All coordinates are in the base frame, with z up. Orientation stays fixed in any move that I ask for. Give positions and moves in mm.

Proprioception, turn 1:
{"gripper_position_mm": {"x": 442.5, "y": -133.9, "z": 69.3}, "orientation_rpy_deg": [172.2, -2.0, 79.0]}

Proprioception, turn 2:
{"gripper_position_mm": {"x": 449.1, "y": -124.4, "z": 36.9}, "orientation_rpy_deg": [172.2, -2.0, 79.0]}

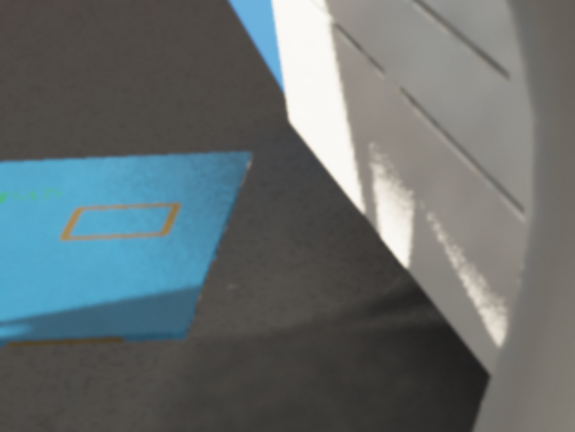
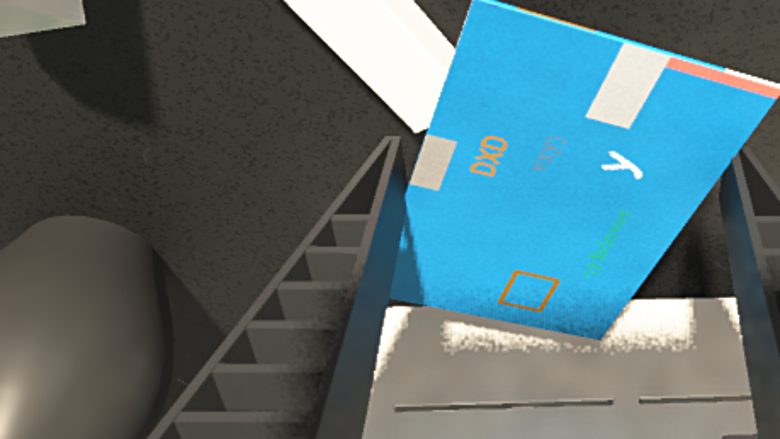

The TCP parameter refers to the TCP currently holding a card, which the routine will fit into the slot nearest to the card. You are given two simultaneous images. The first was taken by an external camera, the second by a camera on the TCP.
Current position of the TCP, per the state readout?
{"x": 449.1, "y": -124.4, "z": 36.9}
